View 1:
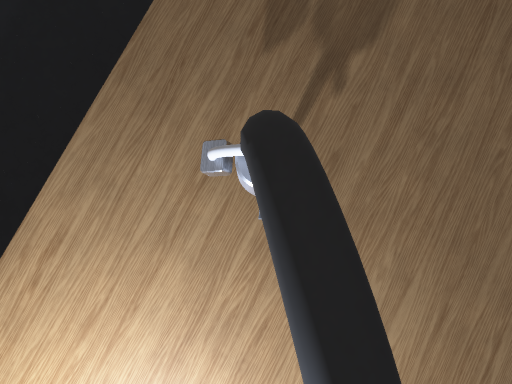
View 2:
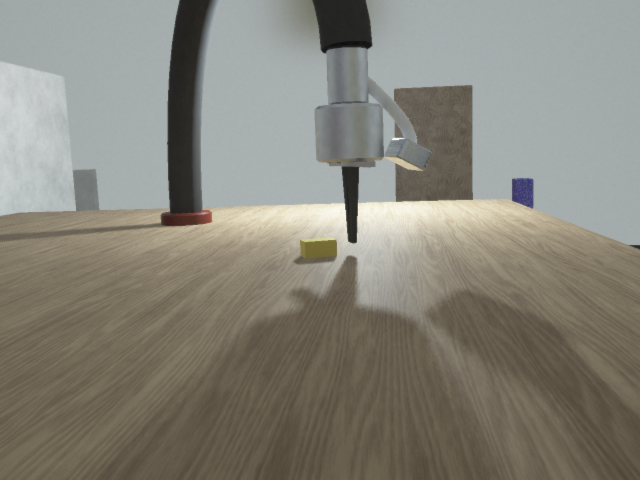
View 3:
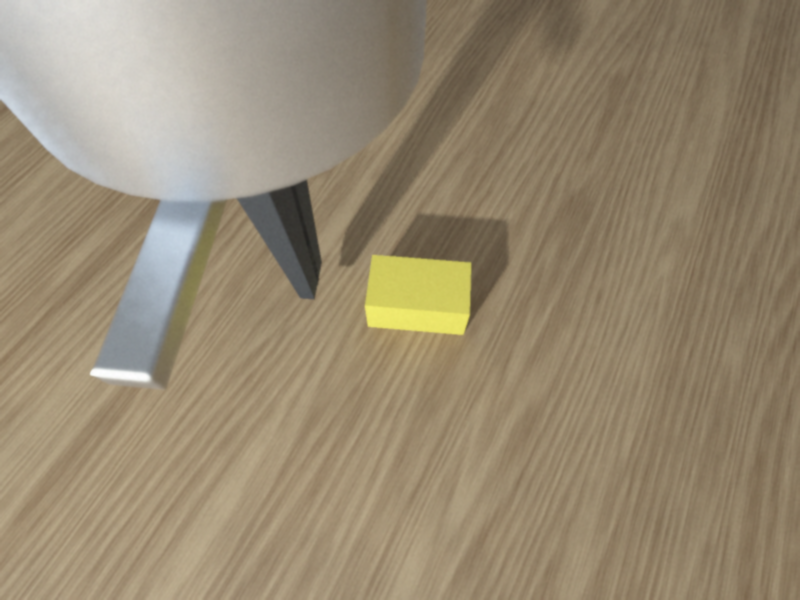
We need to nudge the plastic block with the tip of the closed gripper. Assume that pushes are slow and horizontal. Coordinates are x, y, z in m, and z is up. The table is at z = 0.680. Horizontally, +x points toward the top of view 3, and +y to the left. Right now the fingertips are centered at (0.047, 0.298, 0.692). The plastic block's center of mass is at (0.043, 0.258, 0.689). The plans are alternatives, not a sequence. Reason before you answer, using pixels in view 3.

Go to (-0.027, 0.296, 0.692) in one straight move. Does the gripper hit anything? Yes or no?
Path of the gripper's tip: (311, 281) to (299, 494)
Height above the table: 0.012 m to 0.012 m
Nothing is in the way.
Answer: No

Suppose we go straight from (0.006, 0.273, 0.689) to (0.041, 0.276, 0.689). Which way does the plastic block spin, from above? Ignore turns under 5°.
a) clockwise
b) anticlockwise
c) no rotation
Center of mass: (418, 295)
Path: (376, 389) to (370, 300)
Looking along the push, its line passes 0.018 m left of the center of mass.
Pushing on the left turns it clockwise.
Answer: a
